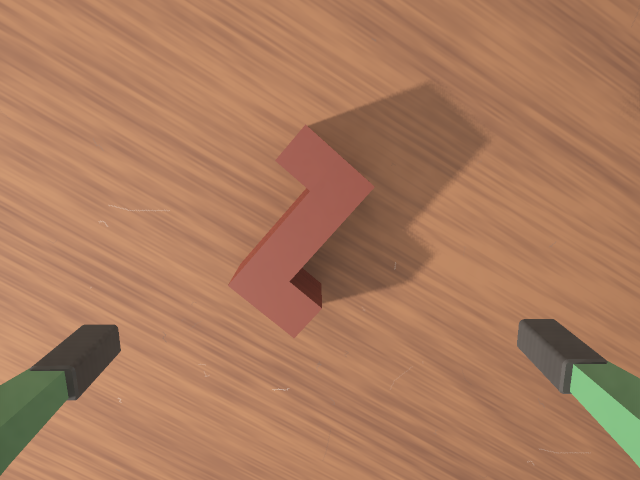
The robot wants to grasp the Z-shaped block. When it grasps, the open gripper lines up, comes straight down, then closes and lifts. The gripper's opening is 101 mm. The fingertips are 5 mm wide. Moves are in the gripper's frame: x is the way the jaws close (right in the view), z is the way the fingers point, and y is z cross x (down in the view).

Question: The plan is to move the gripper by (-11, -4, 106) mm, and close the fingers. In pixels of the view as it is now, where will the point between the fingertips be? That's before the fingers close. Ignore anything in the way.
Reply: (295, 231)

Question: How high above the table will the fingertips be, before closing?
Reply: 8 mm

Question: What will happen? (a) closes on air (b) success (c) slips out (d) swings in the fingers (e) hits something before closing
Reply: b
